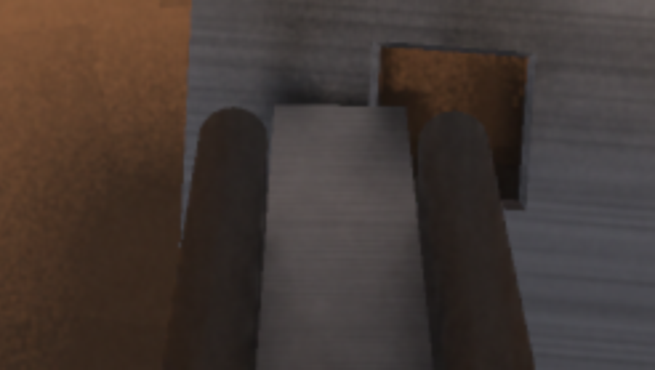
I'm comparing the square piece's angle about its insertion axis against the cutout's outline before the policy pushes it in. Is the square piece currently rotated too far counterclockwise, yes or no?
Yes.

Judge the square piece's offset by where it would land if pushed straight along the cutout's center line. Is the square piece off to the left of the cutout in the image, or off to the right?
It's off to the left.

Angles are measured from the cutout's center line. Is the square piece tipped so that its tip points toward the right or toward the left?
Its tip points toward the left.

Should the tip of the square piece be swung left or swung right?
It should be swung right.

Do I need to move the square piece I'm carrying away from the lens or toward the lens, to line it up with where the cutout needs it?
I need to move it toward the lens.

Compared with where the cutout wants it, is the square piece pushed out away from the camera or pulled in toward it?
Pushed out

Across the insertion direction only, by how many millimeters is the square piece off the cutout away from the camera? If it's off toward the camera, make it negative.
+3.3 mm
